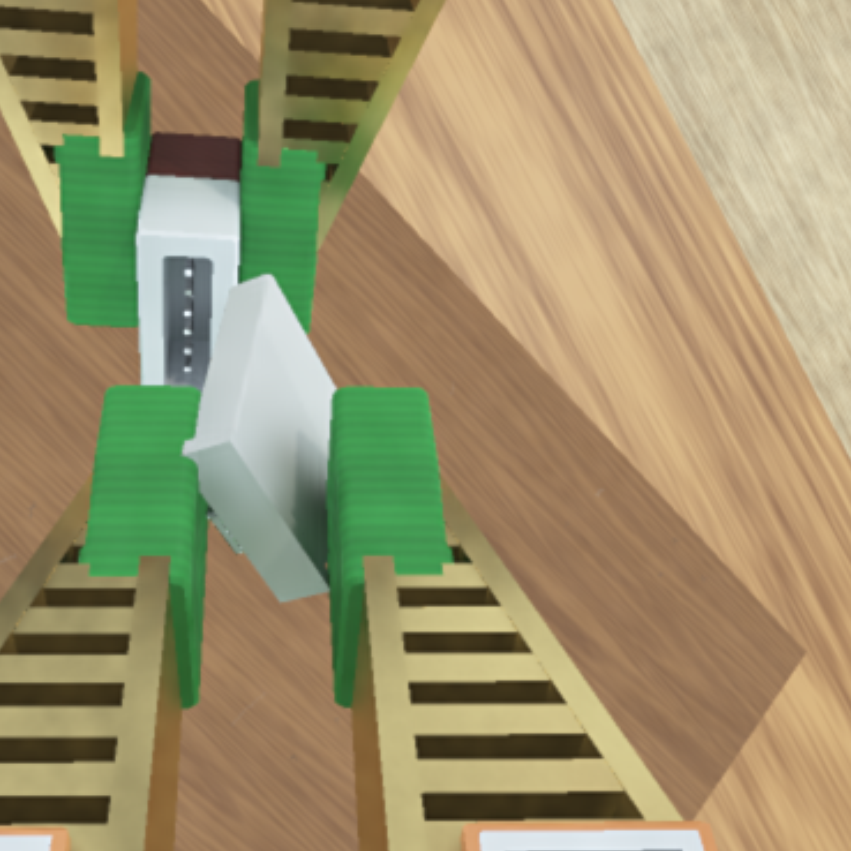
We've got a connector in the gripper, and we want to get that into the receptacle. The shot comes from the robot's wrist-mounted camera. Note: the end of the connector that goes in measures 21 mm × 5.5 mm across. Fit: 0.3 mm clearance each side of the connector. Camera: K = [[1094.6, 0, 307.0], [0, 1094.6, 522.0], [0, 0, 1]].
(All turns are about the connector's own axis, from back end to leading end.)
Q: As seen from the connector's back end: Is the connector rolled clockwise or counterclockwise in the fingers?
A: counterclockwise

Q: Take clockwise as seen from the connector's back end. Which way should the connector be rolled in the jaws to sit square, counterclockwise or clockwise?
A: clockwise
